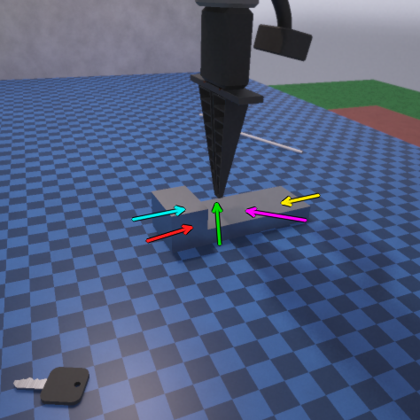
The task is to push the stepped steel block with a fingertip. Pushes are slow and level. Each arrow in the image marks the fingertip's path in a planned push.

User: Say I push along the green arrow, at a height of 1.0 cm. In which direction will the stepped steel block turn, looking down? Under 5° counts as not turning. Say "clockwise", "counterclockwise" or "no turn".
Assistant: clockwise
